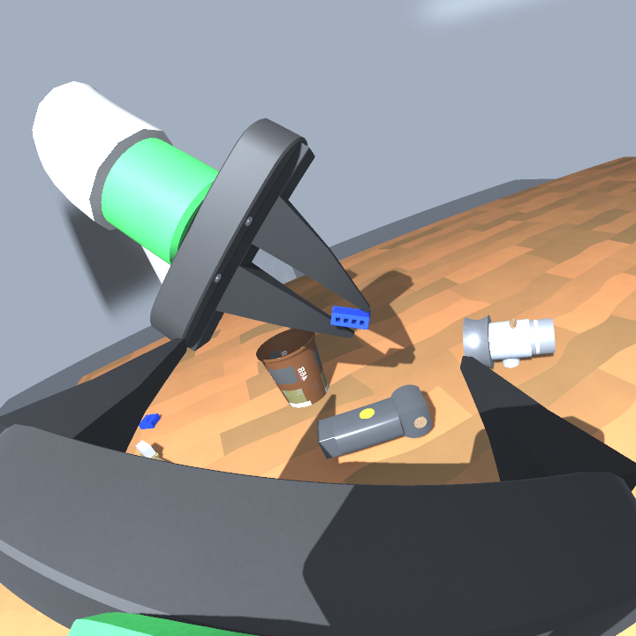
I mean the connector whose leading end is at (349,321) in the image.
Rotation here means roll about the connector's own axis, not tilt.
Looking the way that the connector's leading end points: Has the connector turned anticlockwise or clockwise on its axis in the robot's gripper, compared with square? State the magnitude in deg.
25° clockwise

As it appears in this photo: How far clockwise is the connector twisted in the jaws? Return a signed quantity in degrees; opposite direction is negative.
-25
